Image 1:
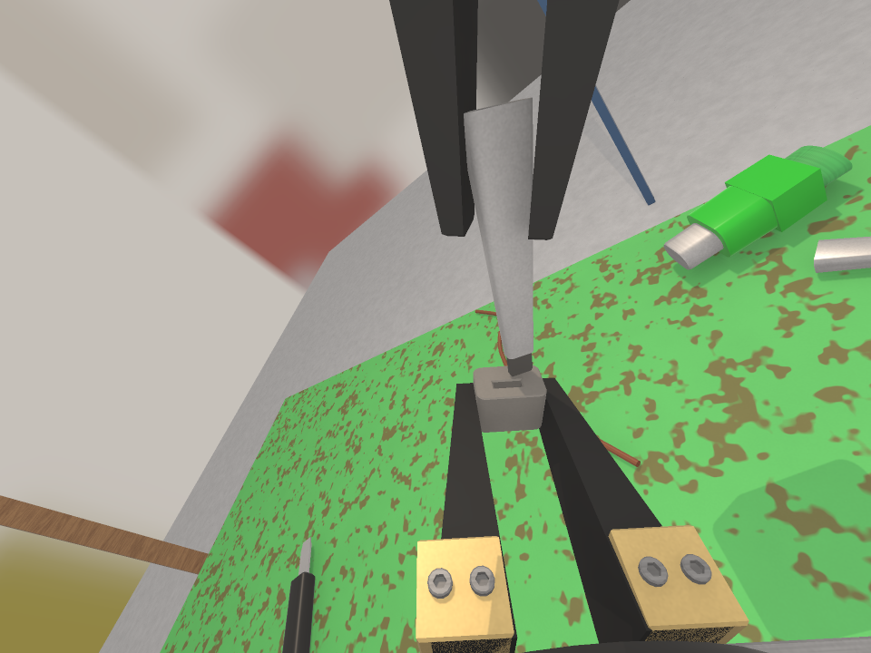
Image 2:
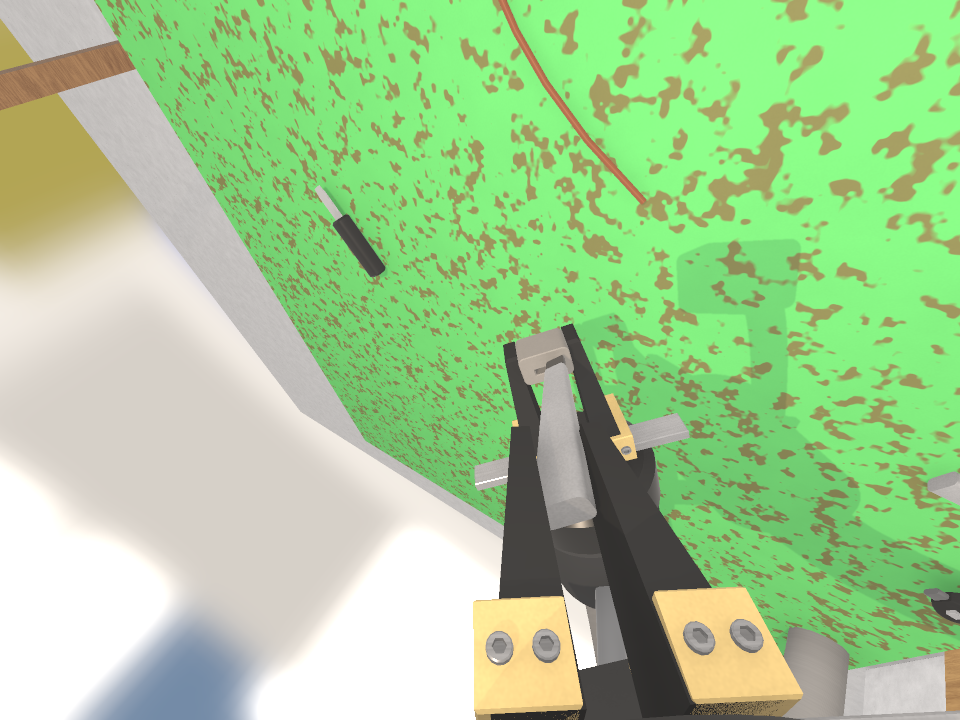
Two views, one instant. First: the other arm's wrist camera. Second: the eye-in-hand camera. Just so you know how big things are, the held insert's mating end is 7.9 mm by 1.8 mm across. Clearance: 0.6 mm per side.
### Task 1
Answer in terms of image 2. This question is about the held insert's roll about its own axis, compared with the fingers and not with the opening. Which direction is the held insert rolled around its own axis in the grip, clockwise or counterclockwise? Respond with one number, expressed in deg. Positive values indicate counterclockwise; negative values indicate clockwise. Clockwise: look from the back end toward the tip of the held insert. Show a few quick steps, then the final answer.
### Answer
Across its tip, its midline runs from [548, 363] to [562, 356]
Square in the fingers, that would run from [547, 359] to [563, 359]
So it's rolled about 31° counterclockwise
=> 31
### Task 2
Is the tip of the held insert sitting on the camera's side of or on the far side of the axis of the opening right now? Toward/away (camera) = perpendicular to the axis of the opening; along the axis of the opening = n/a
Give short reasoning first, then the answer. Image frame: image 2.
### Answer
Image 2: tip at [555, 359], opening at [546, 369]
Image 1: tip at [520, 372], opening at [507, 383]
Let g be the gap along the axis, d the offset away from image 2's camera, and s the offset to the right in image 2
s ≈ 5.0 mm
In image 2 it looks -3.2 mm out along the axis: 0.61 g + 0.8 d - 0.02 s = -3.2
In image 1 it looks 4.1 mm out along the axis: 0.72 g - 0.68 d + 0.14 s = 4.1
Solving: g = 0.6 mm, d = -4.3 mm
=> Camera's side
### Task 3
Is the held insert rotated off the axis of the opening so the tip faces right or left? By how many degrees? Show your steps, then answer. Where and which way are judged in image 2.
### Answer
Tip at [555, 359]
50 mm back along its center line: [559, 442]
If it were straight, that would be at [582, 447]
The difference has a component of 20.8 px left
At about 3.17 px/mm, that's 20.8 / 3.17 = 6.6 mm
Its back end leans asin(6.6 / 50) = 8° that way, so its tip points right
=> 8 degrees right
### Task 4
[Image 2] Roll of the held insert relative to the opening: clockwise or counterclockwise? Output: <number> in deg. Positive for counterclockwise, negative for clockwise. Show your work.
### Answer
Across its tip, its midline runs from [548, 363] to [562, 356]
Matched to the opening, that would run from [547, 361] to [563, 357]
So it's rolled about 15° counterclockwise
=> 15
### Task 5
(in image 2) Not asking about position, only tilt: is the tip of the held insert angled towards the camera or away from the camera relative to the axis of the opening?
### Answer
Away
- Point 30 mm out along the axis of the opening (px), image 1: [512, 304]
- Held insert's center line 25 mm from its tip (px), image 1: [514, 306]
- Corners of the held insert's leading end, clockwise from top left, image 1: [510, 374], [529, 367], [531, 370], [512, 376]
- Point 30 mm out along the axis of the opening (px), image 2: [558, 417]
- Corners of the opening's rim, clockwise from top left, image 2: [535, 370], [555, 364], [556, 369], [536, 375]
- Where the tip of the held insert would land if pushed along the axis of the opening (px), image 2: [555, 358]
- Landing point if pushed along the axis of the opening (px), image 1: [520, 373]
